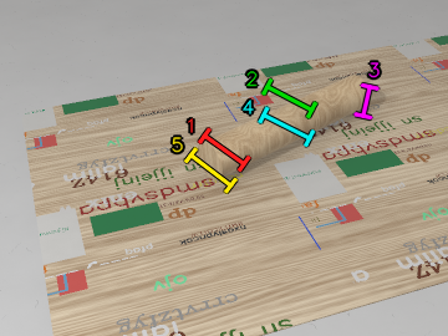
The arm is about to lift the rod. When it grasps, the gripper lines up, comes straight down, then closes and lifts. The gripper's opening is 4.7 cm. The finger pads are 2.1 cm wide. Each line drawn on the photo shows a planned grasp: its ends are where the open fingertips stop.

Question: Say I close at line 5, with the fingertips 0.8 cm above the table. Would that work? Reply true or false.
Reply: true
